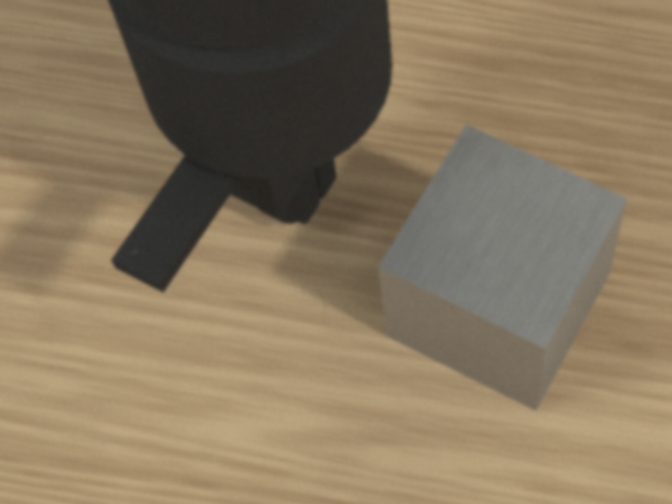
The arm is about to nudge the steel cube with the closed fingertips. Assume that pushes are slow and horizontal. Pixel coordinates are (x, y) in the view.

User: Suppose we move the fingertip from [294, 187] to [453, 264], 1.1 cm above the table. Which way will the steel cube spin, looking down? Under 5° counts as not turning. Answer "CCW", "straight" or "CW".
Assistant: straight
